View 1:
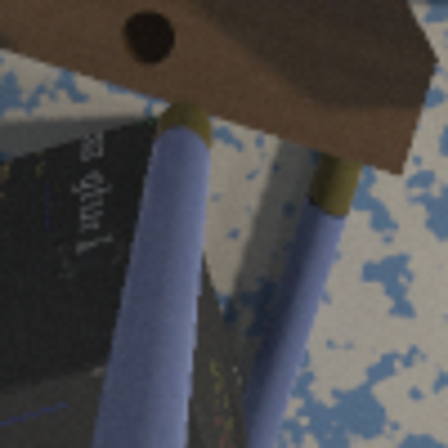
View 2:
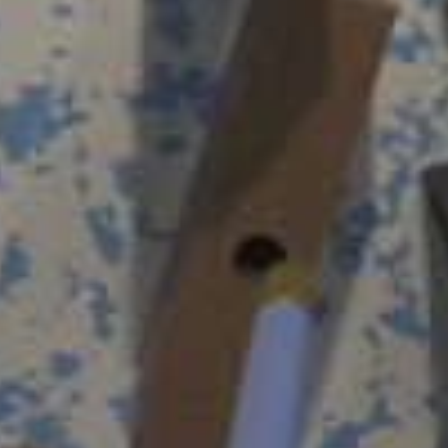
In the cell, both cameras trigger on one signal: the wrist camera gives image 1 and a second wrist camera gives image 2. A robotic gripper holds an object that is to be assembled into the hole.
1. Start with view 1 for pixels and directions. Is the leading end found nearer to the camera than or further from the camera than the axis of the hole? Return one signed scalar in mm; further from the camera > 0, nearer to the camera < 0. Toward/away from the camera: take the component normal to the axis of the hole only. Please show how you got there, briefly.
View 1: leading end at [185, 127], hole at [147, 37]
View 2: leading end at [289, 284], hole at [259, 261]
Let g be the gap along the axis, d the offset away from view 1's camera, and s the offset to the right in view 1
s ≈ 5.1 mm
In view 1 it looks 13.2 mm out along the axis: 0.46 g + 0.89 d - 0.02 s = 13.2
In view 2 it looks 4.4 mm across the axis (right is positive): 1.0 d + 0.03 s = 4.4
Solving: g = 20.7 mm, d = 4.2 mm
So: 4.2
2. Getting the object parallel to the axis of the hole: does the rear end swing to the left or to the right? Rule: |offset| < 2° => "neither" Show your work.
Leading end at [185, 127]
50 mm back along its center line: [159, 303]
If it were straight, that would be at [212, 380]
The difference has a component of 46.3 px to the left
At about 8.47 px/mm, that's 46.3 / 8.47 = 5.5 mm
Its rear end leans asin(5.5 / 50) = 6° that way, so its leading end points to the right
So: Right
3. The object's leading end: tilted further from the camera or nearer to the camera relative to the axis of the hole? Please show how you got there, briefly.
If it were straight, the object would be seen about 31° from end-on
It's seen about 22° from end-on
Its rear end leans 31 - 22 = 9° nearer to the camera, so its leading end points further from the camera
So: Further
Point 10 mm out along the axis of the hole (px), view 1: [149, 68]
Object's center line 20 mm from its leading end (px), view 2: [277, 363]
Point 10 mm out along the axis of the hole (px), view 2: [262, 287]
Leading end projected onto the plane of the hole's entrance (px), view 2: [280, 231]
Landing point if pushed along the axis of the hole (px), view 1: [178, 58]
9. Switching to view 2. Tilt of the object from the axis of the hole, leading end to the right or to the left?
Right
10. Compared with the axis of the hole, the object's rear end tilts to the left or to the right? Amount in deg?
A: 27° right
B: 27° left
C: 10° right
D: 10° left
D
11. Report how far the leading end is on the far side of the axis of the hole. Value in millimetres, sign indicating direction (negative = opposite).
-4.8
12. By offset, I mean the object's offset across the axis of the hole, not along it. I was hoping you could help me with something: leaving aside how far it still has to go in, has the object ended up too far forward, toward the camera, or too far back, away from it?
forward
